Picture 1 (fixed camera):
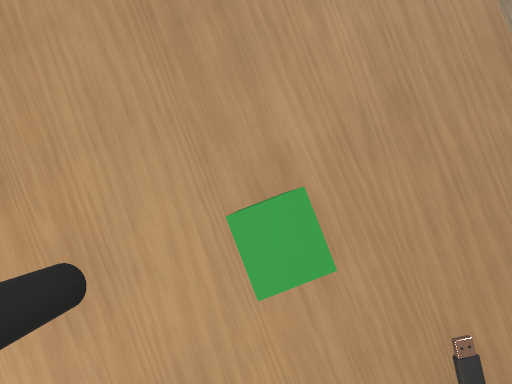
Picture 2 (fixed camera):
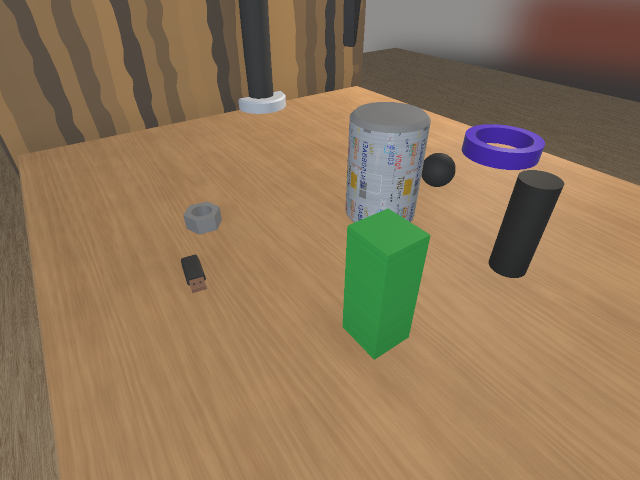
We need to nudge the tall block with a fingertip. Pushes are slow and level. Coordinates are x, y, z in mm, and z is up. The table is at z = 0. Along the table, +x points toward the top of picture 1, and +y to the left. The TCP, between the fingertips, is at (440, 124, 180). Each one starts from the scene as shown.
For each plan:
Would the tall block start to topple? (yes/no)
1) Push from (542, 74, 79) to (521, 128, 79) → yes
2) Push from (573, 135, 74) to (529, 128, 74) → yes
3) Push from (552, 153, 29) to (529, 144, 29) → no
